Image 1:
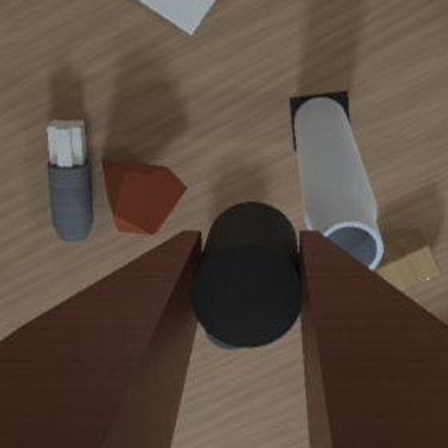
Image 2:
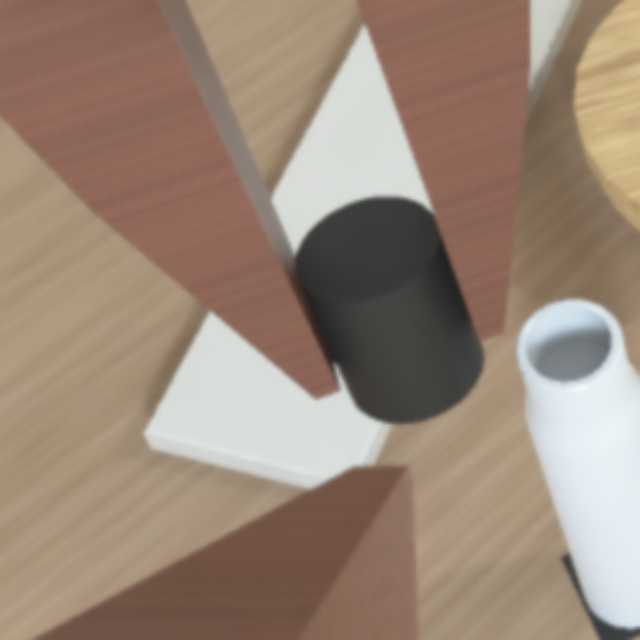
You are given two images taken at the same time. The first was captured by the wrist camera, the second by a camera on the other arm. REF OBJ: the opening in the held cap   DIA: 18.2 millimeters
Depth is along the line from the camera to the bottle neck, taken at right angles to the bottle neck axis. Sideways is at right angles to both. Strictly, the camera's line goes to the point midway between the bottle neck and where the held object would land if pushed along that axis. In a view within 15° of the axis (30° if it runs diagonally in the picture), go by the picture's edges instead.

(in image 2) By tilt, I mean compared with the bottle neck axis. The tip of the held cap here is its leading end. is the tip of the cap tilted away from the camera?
no

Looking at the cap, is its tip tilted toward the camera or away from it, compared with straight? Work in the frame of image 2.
toward
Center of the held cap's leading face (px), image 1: (252, 244)
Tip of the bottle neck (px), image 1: (349, 250)
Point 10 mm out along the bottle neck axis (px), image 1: (354, 274)
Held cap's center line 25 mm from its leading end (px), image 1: (247, 290)
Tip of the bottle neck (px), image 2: (568, 344)
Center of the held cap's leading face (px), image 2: (416, 371)
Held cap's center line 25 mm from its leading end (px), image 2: (373, 262)
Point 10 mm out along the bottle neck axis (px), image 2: (559, 310)
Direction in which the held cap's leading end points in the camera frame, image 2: [0.15, 0.72, 0.68]
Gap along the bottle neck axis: 2.2 mm
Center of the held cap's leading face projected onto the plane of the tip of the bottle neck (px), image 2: (419, 378)
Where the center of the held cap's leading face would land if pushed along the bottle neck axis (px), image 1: (252, 239)

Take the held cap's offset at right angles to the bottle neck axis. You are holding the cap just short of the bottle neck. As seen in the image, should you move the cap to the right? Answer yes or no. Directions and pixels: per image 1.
Yes

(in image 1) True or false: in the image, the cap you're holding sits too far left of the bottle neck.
True
